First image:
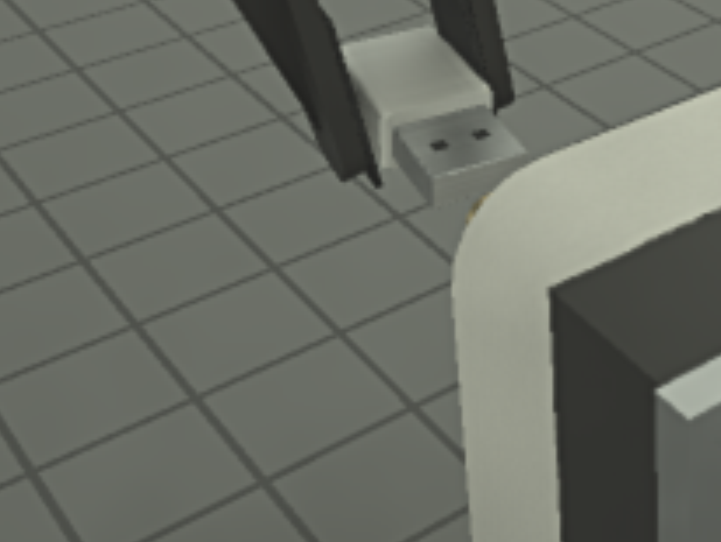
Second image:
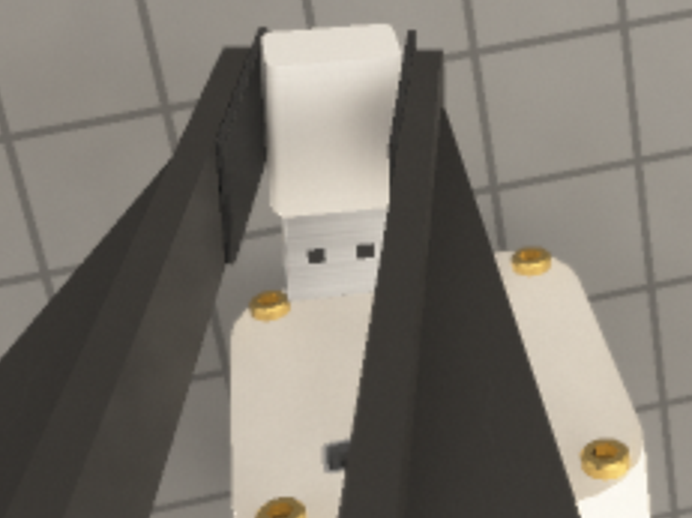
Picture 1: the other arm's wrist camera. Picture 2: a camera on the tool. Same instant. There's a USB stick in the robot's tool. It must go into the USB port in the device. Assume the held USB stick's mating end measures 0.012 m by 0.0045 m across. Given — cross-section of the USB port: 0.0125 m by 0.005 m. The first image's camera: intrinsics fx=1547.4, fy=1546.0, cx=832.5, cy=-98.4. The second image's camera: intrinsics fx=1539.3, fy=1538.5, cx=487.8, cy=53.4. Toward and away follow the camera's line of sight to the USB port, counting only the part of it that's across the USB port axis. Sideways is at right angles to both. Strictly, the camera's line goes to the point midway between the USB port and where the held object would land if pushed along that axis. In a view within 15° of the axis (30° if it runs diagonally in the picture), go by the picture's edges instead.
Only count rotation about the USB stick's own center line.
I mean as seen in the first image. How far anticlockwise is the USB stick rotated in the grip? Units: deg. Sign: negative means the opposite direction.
-13
